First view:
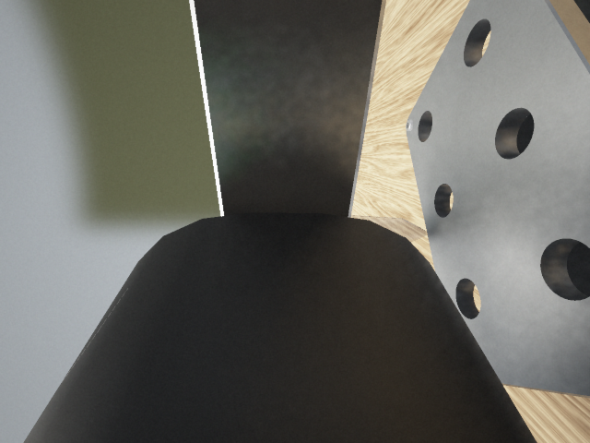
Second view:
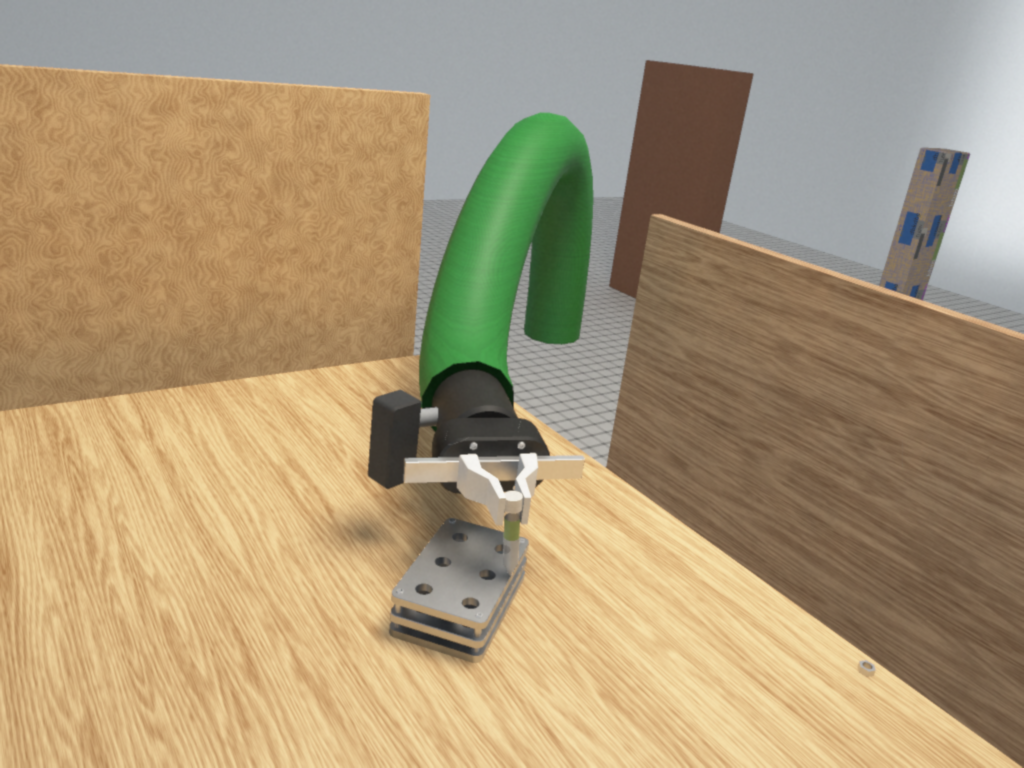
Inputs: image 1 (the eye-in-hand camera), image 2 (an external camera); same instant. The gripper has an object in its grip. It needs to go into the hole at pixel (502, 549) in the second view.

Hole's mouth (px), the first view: [467, 298]
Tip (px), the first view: [424, 233]
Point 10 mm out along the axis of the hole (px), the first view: [433, 298]
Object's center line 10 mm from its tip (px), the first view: [398, 231]
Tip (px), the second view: [510, 574]
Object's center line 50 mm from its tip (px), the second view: [512, 509]
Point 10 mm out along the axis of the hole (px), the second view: [504, 537]
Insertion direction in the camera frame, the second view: [-0.11, 0.91, 0.39]
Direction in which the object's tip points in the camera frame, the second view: [-0.03, 0.92, 0.39]
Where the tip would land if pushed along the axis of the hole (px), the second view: [510, 575]
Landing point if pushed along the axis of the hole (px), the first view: [427, 233]

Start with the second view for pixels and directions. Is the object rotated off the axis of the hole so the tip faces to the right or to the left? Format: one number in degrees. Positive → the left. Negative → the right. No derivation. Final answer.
-5

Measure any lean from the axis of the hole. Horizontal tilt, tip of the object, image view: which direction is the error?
Right

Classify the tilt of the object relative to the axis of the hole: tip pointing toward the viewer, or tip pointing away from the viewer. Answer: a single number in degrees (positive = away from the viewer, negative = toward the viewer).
0

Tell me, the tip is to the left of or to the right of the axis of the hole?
Right

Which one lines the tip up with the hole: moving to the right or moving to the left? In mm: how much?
Left, 8 mm

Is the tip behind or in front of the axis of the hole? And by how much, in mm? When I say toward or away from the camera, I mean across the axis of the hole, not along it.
In front, 29 mm

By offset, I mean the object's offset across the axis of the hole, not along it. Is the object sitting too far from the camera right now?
No
